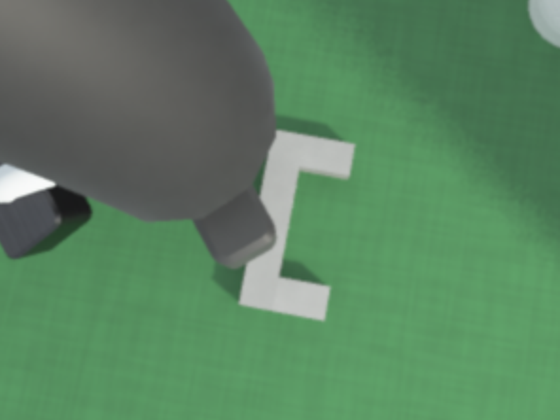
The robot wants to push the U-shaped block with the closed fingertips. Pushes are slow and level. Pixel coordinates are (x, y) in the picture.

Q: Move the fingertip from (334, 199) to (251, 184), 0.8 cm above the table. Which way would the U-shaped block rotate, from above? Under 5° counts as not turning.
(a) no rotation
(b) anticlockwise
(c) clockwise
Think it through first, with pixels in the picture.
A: In the picture, it goes mostly left.
The center of mass is at (288, 222).
The push's line passes above the center of mass.
Pushing left, above the center of mass, turns it counterclockwise.
Answer: b
